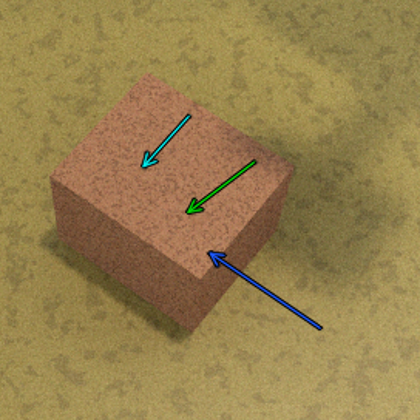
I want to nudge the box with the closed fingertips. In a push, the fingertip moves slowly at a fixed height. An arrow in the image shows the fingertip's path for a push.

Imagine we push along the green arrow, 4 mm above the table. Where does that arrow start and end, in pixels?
From (254, 162) to (188, 212)

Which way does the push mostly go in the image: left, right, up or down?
left

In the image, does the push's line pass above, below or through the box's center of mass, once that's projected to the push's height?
Through it

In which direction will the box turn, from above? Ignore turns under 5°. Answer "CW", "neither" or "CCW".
neither
